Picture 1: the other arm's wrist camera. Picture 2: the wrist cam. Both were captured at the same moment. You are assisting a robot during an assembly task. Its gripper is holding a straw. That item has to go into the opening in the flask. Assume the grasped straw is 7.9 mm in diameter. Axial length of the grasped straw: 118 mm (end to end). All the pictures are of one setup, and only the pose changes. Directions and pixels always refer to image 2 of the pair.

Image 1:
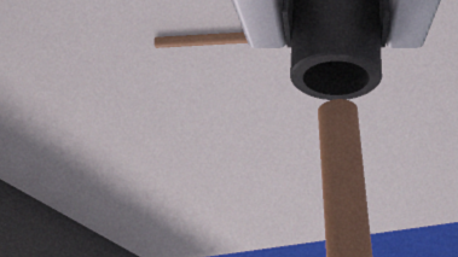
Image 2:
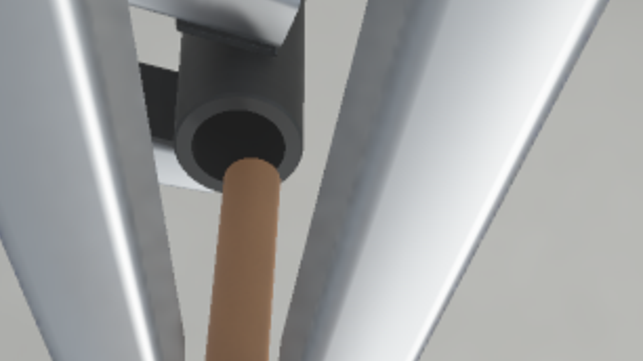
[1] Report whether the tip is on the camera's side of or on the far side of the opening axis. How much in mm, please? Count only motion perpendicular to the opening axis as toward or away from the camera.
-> 0.4 mm to the far side

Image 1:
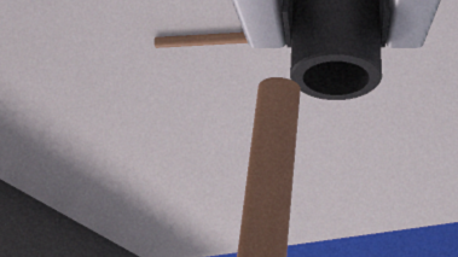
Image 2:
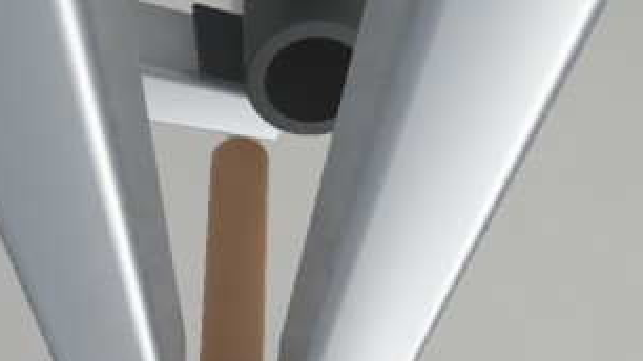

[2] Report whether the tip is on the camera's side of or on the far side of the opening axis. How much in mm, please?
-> 6.9 mm to the far side
